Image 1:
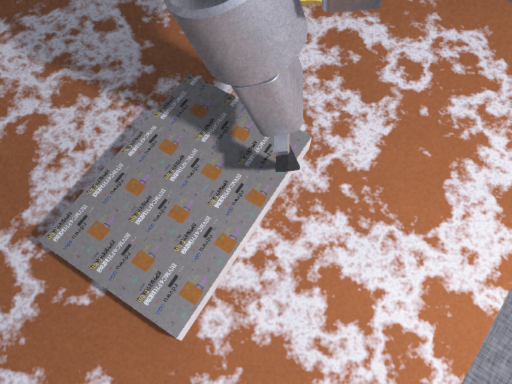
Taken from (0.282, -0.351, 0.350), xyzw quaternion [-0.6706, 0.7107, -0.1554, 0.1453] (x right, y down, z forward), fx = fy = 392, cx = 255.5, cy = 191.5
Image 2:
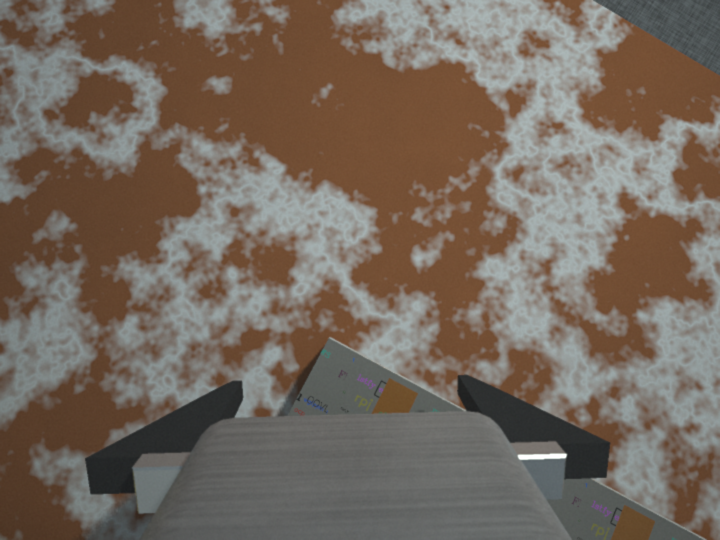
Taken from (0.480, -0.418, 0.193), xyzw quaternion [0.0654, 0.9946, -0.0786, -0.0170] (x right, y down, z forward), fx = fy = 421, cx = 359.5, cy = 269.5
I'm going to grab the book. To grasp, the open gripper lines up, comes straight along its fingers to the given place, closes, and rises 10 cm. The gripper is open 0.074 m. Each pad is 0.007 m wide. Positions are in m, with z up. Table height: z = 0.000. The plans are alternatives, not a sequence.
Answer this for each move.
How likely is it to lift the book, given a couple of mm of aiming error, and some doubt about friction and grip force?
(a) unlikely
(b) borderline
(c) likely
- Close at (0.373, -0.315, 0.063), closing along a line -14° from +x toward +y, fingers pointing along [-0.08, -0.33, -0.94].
a
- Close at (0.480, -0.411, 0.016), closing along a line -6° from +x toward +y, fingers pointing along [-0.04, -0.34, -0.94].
a
